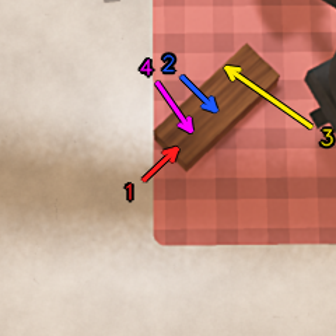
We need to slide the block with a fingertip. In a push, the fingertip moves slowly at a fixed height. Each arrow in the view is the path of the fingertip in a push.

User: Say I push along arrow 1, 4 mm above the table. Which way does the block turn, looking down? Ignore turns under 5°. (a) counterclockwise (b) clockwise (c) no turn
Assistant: c
